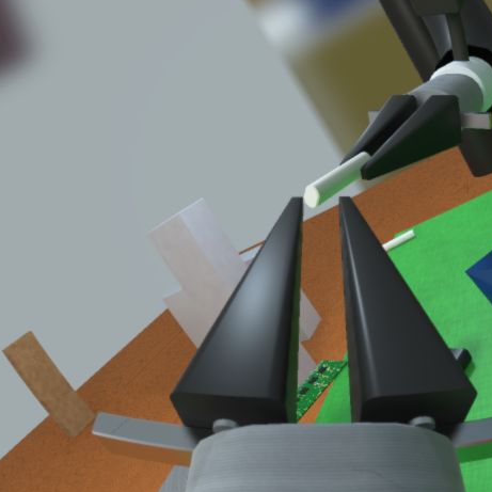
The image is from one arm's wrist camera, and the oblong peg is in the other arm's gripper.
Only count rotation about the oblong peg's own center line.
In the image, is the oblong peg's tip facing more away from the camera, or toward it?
Toward

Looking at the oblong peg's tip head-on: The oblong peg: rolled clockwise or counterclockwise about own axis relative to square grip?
Clockwise

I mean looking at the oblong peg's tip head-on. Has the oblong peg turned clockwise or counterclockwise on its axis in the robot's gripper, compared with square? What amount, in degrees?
26° clockwise
